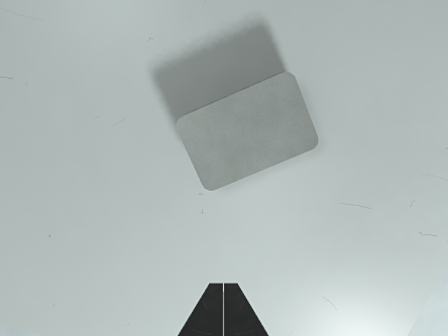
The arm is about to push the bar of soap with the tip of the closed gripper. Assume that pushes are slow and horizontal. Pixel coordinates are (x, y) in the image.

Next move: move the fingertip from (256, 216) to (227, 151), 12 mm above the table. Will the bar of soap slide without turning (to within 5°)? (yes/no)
no
